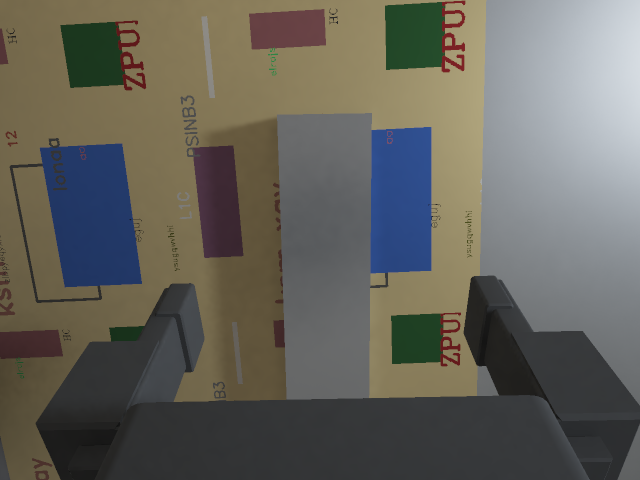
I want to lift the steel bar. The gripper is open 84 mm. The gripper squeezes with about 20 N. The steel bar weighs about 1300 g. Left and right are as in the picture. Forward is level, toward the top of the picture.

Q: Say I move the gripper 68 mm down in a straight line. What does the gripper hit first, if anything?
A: Nothing
